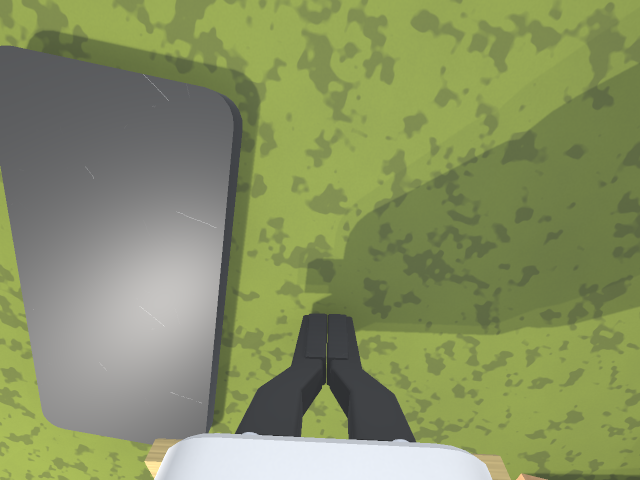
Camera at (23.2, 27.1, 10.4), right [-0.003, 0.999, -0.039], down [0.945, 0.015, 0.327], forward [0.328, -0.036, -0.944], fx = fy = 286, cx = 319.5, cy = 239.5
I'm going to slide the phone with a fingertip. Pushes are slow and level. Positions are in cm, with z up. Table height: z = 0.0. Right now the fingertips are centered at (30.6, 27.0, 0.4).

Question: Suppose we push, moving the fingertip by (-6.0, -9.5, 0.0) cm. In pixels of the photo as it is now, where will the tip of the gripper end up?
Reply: (64, 178)

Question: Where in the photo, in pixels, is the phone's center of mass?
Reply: (127, 291)

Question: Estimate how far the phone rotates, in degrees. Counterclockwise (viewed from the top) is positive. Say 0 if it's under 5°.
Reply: 41
